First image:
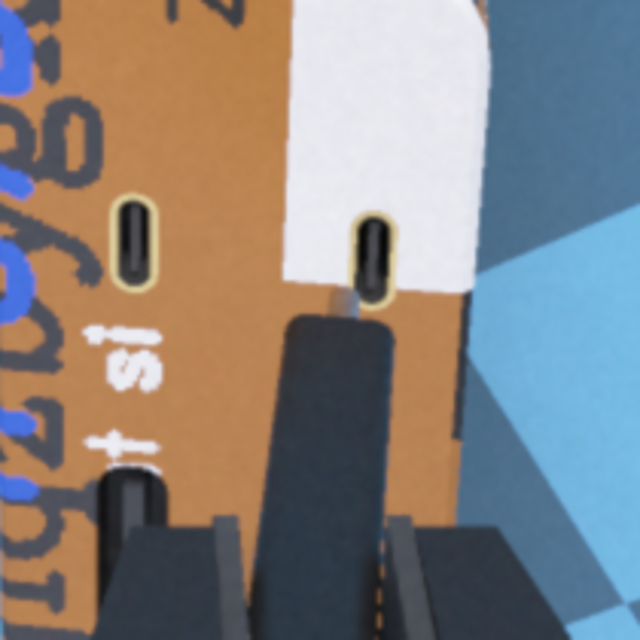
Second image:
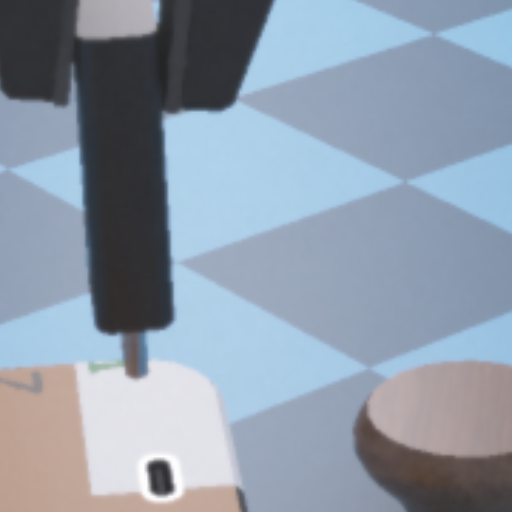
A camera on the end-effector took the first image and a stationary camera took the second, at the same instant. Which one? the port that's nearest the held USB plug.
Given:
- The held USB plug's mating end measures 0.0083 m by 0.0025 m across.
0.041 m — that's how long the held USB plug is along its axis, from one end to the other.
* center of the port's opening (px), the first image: (372, 260)
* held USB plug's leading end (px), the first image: (343, 326)
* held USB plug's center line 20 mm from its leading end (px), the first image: (326, 498)
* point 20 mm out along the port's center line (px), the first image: (367, 400)
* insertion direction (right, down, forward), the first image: [0.13, -0.39, 0.91]
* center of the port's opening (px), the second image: (160, 477)
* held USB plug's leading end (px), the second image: (134, 360)
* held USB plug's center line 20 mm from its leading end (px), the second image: (124, 194)
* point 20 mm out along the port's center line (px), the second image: (154, 310)
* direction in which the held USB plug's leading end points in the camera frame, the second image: [0.02, 0.91, 0.42]
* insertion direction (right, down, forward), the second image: [0.00, 0.93, 0.37]
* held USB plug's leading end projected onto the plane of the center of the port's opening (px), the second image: (139, 470)
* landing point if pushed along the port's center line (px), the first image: (348, 238)
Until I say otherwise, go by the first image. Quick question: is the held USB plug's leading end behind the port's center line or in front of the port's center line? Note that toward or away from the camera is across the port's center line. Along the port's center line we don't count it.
in front
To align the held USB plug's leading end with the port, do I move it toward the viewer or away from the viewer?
away
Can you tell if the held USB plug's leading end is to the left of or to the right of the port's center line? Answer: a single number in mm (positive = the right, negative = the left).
-2
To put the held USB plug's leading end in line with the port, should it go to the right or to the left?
right
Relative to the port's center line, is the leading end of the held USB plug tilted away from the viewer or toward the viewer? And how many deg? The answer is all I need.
3° toward
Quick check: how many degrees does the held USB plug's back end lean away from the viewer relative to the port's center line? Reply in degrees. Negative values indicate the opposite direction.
3
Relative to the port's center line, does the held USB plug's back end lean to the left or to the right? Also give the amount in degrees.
1° left
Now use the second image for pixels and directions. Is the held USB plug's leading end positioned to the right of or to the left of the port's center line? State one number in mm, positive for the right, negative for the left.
-2
